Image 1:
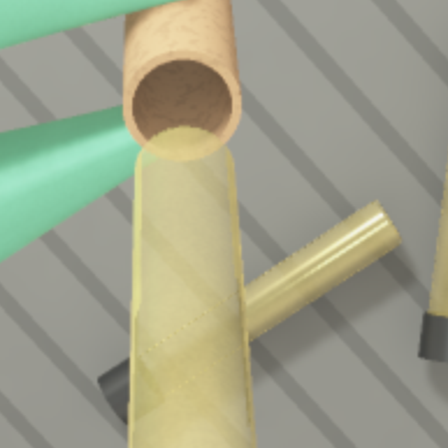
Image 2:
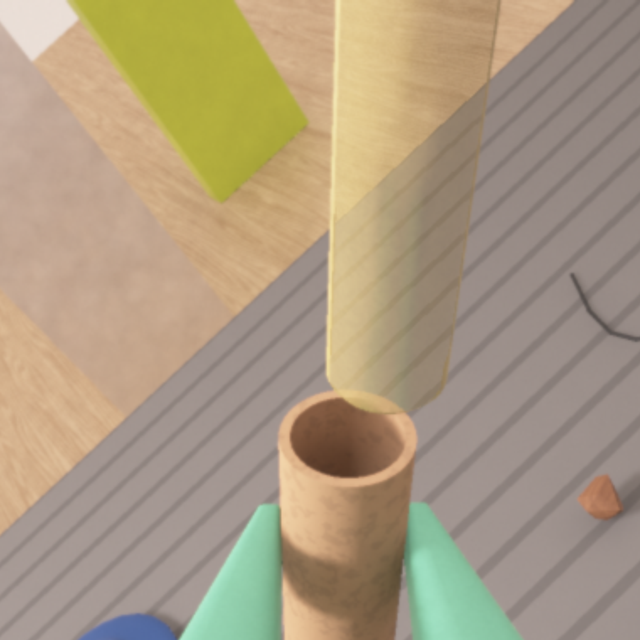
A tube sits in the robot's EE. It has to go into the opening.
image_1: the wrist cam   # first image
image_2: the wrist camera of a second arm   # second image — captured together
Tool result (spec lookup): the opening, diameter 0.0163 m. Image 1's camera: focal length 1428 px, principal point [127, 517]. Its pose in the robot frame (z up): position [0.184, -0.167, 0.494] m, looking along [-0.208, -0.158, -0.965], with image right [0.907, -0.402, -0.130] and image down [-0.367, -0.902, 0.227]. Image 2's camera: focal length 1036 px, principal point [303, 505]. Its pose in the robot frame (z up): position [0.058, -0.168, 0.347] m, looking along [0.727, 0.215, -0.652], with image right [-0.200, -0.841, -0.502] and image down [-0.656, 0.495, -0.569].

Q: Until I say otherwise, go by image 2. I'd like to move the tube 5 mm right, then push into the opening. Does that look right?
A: Not yet. That move goes the wrong way. Shift the tube 5 mm left. Then slide it straight in.
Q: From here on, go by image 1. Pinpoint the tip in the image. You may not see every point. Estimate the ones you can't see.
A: [184, 169]
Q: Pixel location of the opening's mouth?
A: [182, 107]
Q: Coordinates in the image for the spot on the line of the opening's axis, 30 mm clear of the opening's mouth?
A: [186, 202]
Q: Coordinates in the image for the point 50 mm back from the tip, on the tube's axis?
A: [189, 358]
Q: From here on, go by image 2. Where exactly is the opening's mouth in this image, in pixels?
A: [347, 436]
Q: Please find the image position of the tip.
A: [386, 376]
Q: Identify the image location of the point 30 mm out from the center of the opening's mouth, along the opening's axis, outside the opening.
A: [355, 254]
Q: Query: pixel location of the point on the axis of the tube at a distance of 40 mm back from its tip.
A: [411, 80]
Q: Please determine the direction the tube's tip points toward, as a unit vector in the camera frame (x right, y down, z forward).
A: [0.00, 0.66, 0.75]
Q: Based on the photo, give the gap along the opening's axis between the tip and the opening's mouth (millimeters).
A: 12 mm
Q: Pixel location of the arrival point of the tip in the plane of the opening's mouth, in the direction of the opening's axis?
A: [381, 440]
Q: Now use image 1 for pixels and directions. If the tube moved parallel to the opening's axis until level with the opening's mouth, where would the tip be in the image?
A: [183, 134]
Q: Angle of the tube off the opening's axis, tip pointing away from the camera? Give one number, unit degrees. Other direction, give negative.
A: 0
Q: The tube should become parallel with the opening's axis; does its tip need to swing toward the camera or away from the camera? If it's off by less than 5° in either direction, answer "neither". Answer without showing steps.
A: neither
